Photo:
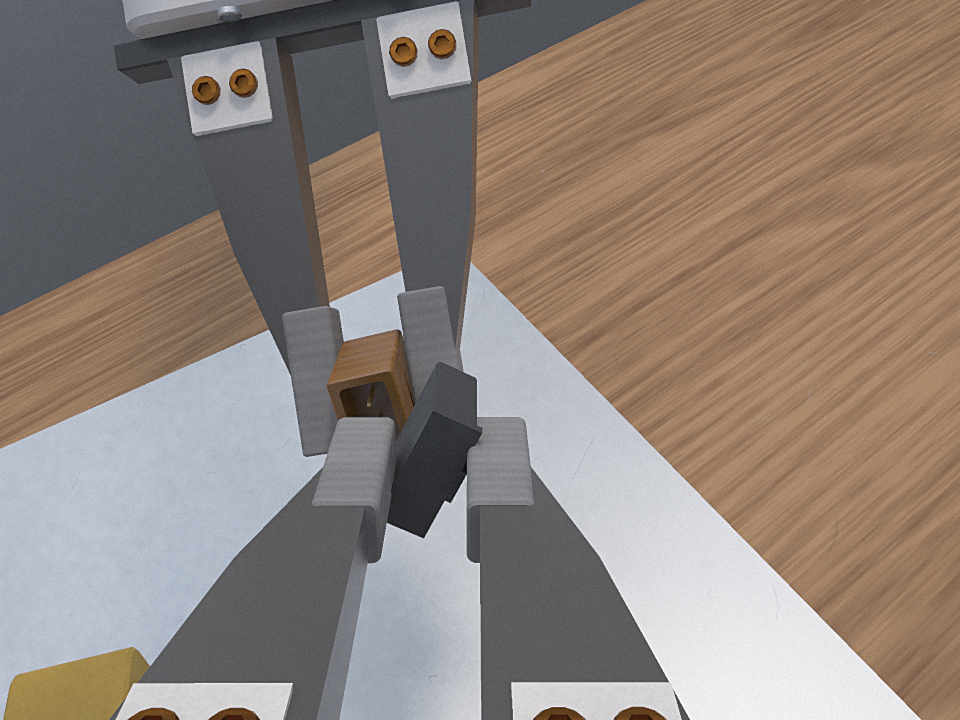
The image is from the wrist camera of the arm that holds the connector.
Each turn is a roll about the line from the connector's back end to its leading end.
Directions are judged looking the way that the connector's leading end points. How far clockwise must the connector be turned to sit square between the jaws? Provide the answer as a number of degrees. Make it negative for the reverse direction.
-27
